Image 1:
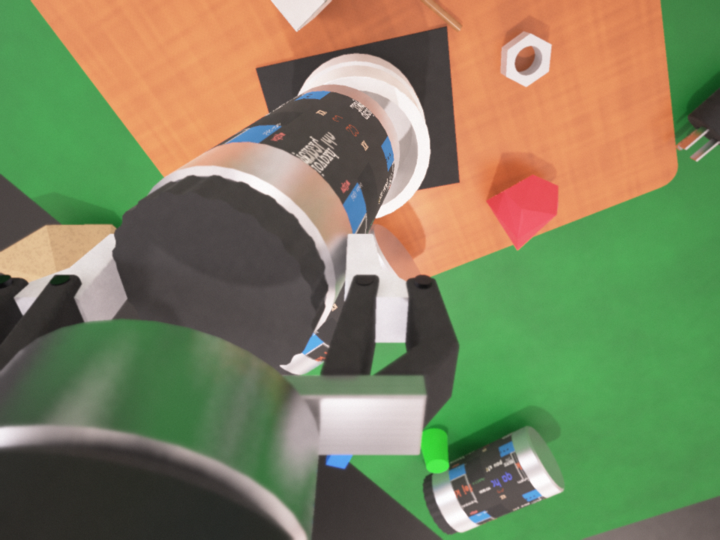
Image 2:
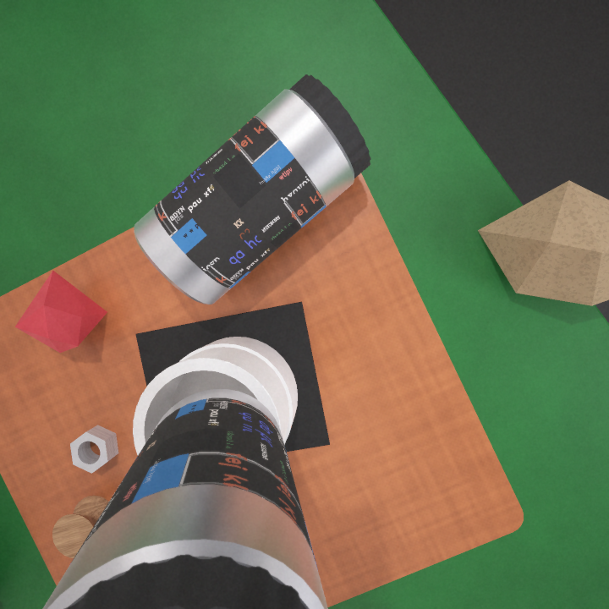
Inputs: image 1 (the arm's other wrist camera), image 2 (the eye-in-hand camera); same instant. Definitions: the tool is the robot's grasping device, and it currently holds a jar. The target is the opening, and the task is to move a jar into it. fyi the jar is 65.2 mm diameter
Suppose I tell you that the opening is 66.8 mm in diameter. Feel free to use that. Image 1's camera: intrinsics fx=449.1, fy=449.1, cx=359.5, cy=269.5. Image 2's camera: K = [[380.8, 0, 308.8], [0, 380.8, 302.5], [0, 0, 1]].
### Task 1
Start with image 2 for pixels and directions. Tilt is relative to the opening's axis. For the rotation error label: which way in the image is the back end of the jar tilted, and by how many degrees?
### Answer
Right, 14°
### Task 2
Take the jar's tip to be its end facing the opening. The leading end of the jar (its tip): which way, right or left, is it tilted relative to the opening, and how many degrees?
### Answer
Left, 14°
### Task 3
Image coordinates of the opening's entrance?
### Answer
(205, 433)
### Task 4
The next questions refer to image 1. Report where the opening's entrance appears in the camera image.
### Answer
(356, 155)
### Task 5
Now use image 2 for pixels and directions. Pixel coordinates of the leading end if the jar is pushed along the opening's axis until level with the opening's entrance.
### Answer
(223, 444)
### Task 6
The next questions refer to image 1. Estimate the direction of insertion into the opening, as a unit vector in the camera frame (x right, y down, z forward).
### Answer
[0.00, -0.54, 0.84]
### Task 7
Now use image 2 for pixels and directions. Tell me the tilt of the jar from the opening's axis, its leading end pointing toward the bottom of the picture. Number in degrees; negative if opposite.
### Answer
0
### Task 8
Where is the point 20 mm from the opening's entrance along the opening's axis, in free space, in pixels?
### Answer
(191, 449)
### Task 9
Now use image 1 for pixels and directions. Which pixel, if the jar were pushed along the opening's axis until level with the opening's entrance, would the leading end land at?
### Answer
(338, 144)
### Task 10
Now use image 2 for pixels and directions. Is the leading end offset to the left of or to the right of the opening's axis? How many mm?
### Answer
9.5 mm right
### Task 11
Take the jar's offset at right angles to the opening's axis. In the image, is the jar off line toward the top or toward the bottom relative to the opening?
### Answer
Toward the bottom
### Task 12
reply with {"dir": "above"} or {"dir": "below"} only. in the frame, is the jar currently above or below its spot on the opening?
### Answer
{"dir": "below"}
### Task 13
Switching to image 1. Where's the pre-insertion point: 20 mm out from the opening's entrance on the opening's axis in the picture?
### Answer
(356, 167)
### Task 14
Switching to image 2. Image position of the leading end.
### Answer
(218, 452)
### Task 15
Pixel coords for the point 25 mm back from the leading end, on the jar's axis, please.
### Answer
(214, 477)
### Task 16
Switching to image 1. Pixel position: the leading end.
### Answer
(338, 150)
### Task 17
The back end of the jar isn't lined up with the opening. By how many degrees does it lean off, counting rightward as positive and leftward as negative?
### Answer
-14°
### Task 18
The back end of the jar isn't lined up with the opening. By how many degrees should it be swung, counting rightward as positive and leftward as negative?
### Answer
+14°
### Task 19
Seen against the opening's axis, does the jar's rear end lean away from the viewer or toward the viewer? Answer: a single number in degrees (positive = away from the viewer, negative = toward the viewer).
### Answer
2
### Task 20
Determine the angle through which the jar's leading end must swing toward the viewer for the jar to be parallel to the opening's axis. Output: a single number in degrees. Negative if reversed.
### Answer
-2
